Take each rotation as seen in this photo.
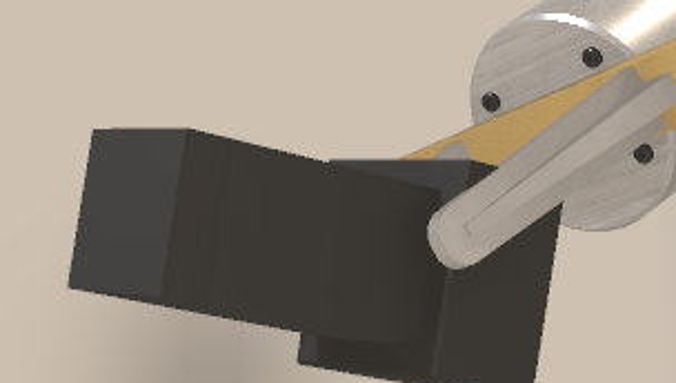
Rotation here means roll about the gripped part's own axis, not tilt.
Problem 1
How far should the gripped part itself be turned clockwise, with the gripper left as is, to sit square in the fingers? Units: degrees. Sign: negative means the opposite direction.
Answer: -17
